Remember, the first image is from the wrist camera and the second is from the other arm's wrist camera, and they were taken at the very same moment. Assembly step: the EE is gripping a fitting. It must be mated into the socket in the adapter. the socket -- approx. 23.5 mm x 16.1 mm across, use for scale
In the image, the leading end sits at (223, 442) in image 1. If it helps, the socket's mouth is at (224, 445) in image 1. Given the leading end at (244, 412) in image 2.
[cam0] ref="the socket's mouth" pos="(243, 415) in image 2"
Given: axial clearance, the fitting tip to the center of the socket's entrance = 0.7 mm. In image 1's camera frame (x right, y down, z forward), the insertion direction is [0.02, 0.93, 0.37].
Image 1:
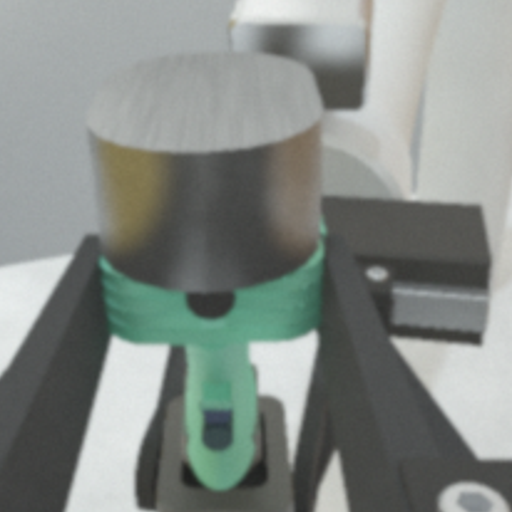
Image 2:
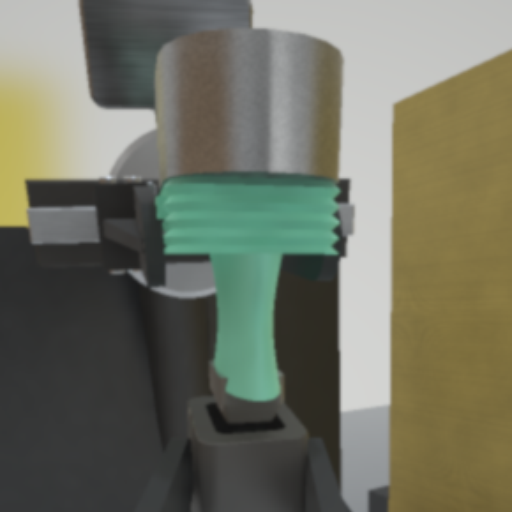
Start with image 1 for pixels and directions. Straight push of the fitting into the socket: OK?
Not yet. Swing the fitting's rear end 3 degrees further from the camera, pivoting on its leading end. Then slide it straight in.
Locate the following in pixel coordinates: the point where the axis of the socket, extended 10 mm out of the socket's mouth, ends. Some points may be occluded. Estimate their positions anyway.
(223, 404)
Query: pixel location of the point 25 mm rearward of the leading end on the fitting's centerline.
(218, 339)
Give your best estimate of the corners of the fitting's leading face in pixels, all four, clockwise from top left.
(197, 416), (250, 414), (251, 472), (194, 473)
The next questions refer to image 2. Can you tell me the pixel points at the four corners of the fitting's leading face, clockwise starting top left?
(217, 405), (259, 403), (273, 420), (227, 423)
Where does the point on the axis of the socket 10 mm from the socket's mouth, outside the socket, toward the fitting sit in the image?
(243, 376)
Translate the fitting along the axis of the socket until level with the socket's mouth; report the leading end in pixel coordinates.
(244, 415)
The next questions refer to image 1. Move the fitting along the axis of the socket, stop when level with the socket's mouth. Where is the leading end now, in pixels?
(223, 445)
